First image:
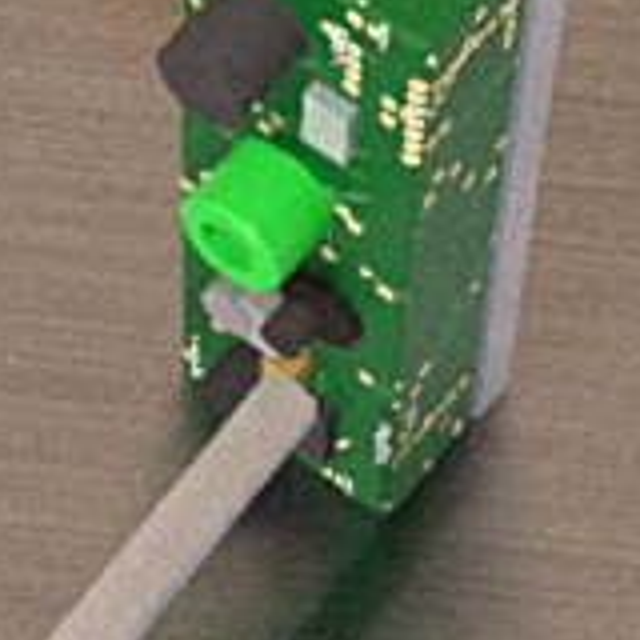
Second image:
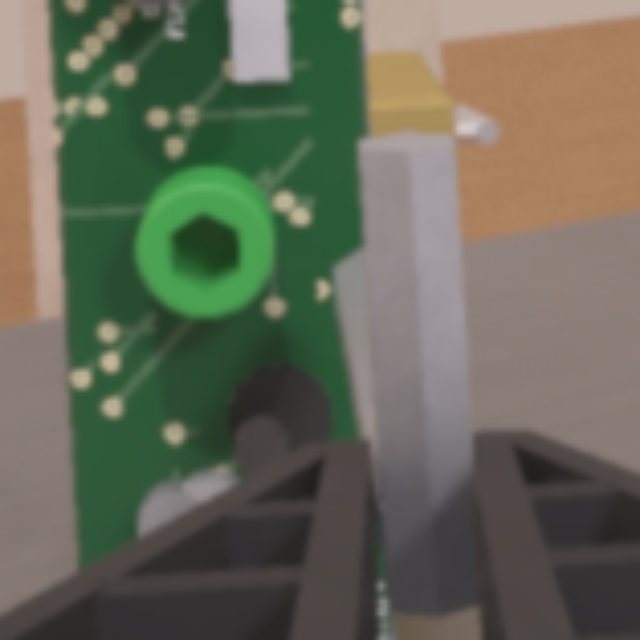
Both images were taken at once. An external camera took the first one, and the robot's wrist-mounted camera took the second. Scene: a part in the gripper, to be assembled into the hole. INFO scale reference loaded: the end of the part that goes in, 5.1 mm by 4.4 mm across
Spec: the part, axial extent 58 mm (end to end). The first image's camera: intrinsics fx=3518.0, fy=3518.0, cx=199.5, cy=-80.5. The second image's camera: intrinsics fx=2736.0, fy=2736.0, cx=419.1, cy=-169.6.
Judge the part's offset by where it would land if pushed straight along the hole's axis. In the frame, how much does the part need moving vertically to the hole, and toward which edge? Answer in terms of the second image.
1 mm, toward the top edge
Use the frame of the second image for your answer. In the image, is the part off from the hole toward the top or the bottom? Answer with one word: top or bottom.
bottom
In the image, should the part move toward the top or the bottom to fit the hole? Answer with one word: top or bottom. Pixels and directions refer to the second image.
top
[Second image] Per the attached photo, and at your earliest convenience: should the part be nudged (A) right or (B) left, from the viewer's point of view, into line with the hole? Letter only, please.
B
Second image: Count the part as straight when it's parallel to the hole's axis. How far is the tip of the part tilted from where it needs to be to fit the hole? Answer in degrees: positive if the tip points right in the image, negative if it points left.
-2°
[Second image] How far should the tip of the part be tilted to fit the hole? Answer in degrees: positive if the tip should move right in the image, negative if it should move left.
+2°
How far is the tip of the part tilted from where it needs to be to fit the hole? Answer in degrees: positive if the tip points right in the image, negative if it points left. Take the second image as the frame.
-2°
